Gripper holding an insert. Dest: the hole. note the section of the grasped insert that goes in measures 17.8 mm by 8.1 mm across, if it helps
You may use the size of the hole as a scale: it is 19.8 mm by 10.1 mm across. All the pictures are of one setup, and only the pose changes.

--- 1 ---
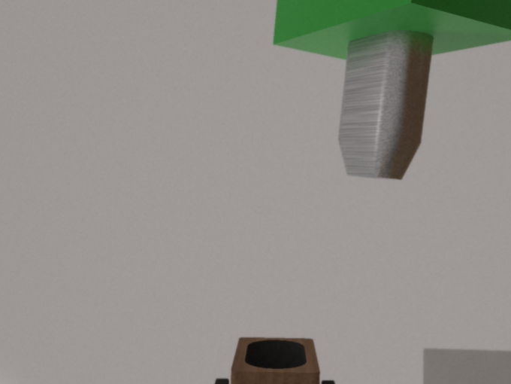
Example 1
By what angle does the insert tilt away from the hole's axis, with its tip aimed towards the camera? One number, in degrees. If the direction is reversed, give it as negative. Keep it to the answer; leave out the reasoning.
0.6
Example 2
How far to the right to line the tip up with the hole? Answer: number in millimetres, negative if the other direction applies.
-16
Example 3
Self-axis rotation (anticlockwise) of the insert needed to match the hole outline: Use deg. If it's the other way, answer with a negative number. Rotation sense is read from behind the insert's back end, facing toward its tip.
-26.8
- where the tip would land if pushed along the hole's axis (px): (366, 353)
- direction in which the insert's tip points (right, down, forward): [-0.10, 0.99, 0.13]

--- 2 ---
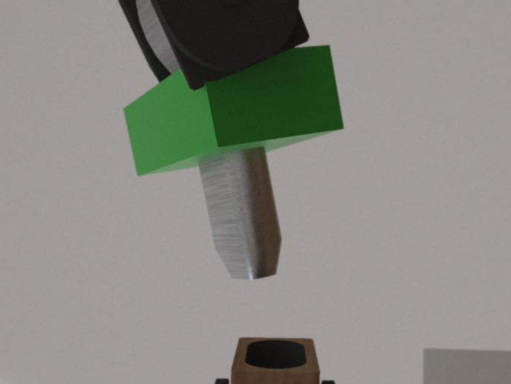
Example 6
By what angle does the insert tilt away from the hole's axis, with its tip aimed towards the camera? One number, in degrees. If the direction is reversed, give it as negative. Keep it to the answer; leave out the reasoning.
0.8
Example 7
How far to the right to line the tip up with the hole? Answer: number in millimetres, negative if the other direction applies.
4
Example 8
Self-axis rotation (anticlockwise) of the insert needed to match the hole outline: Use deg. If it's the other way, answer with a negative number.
-28.6
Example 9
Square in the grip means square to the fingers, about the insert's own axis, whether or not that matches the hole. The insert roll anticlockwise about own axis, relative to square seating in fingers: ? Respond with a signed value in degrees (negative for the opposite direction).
15.9
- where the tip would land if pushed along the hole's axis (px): (252, 339)
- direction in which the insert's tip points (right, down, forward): [0.18, 0.98, 0.12]

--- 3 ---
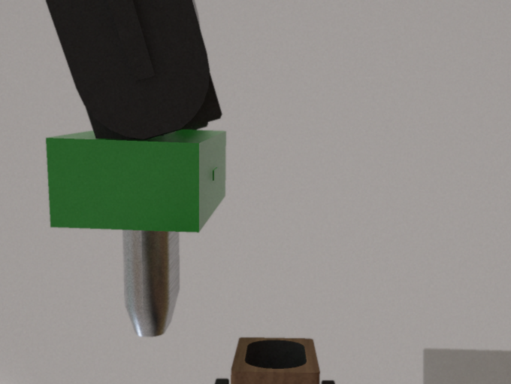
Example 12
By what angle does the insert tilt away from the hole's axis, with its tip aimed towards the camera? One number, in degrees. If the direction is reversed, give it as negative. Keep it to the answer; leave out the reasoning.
-6.7
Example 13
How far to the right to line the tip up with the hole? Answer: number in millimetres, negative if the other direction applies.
22
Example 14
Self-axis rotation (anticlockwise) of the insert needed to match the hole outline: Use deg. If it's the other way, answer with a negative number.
1.1
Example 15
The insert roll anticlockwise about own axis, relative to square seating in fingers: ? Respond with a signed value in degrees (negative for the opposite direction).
-10.2
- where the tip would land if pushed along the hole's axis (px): (153, 334)
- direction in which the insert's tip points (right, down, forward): [-0.04, 0.97, 0.25]

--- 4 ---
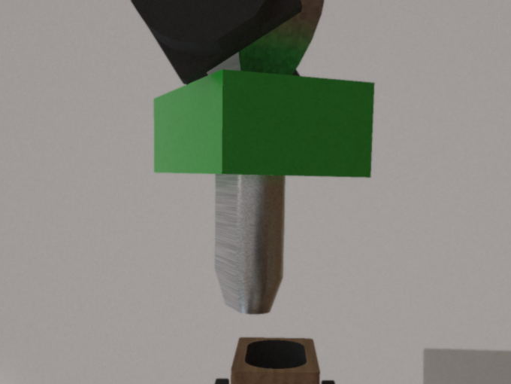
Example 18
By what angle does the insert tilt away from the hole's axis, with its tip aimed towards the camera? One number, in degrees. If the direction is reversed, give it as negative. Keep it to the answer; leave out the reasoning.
-0.5
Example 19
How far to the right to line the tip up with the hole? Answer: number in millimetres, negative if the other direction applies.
5
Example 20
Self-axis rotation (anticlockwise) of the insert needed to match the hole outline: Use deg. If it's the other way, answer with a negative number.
-22.6
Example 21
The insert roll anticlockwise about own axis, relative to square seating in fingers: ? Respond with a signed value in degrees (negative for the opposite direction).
30.8
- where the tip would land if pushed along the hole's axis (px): (246, 352)
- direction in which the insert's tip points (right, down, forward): [-0.02, 0.99, 0.14]

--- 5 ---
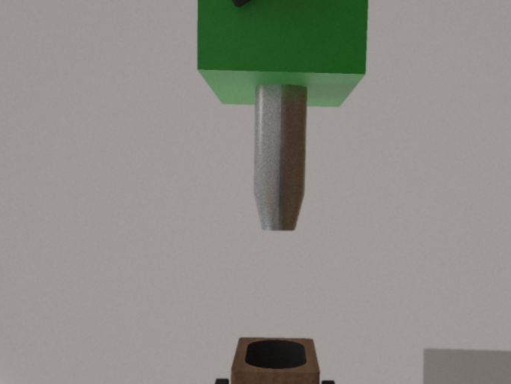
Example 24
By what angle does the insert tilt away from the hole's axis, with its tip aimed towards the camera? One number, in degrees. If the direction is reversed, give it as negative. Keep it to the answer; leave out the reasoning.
0.0
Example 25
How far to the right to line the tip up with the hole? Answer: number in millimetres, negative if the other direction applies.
0
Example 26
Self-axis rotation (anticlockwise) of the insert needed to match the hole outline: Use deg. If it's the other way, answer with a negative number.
0.0
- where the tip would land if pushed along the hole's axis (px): (275, 353)
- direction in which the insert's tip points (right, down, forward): [-0.02, 0.99, 0.13]

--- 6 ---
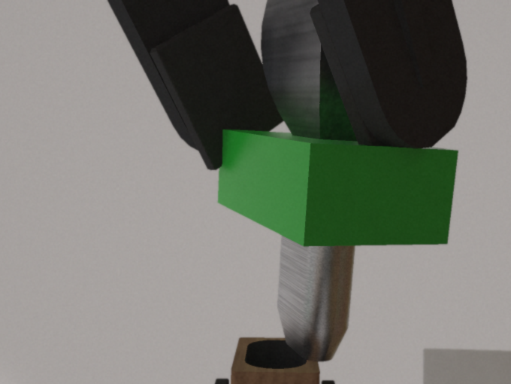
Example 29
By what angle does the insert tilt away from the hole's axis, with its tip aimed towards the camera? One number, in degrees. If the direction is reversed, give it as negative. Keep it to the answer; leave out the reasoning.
-5.5
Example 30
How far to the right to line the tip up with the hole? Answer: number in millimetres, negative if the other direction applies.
-6
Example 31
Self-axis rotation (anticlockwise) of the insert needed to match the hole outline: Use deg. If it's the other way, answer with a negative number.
-21.2
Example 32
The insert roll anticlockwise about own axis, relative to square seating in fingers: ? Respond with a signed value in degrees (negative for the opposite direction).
-19.0
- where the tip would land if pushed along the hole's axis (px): (308, 353)
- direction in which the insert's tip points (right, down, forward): [-0.06, 0.97, 0.23]

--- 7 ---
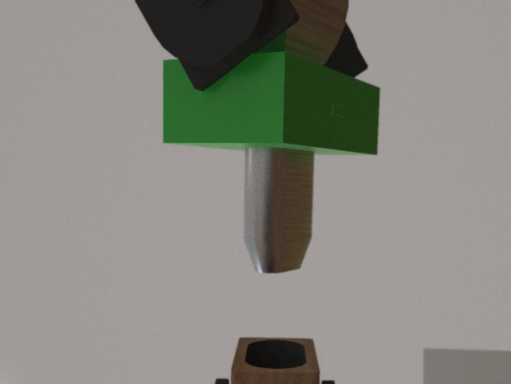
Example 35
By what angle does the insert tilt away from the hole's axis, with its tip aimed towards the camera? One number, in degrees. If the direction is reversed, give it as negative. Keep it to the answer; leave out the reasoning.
-0.1
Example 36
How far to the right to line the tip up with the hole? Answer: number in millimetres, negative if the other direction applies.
0
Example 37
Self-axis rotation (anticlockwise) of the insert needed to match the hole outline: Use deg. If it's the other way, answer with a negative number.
28.4
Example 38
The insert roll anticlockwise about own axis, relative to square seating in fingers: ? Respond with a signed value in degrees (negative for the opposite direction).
-7.5
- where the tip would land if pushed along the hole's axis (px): (276, 335)
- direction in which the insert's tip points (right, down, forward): [-0.03, 0.99, 0.14]

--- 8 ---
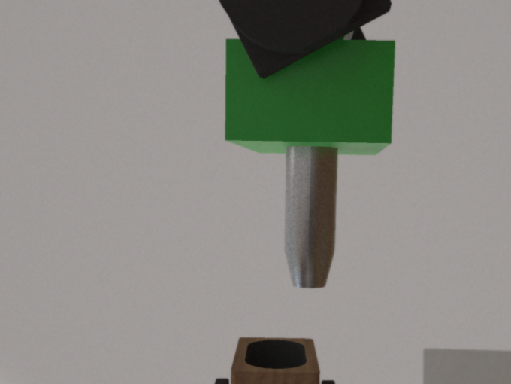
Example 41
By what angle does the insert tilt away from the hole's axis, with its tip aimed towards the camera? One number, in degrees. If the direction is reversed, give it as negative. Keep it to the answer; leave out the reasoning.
-0.1
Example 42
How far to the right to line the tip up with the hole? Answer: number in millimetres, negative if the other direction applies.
-5
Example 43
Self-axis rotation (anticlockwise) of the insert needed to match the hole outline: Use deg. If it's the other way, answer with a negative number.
5.0
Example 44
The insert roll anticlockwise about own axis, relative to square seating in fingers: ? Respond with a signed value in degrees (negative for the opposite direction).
0.0
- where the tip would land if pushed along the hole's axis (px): (307, 354)
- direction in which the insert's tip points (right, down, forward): [-0.02, 0.99, 0.13]
